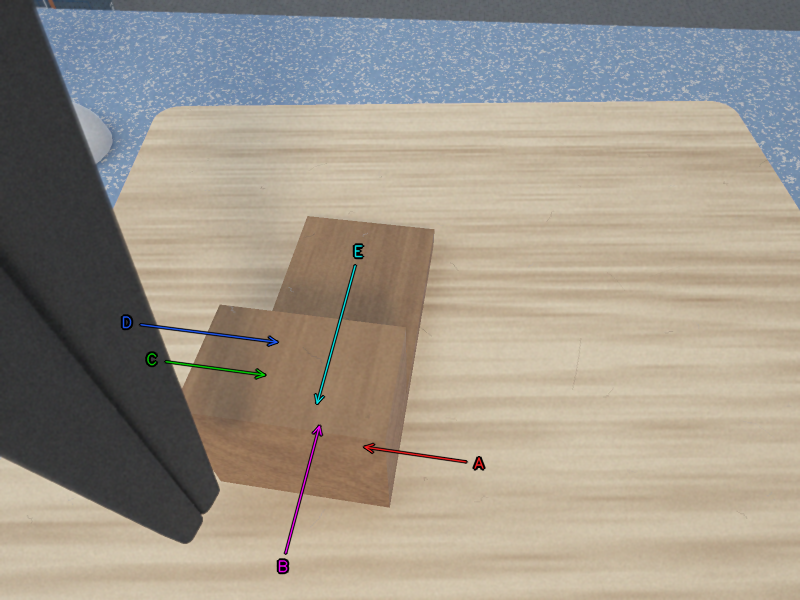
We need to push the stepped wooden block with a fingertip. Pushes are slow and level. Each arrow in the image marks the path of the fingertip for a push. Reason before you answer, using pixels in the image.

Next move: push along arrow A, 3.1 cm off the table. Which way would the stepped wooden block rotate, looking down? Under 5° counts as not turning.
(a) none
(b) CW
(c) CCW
Center of mass: [323, 370]
Path: [466, 461] to [365, 447]
Looking along the push, its line passes 2.9 cm left of the center of mass.
Pushing on the left turns it clockwise.
Answer: b
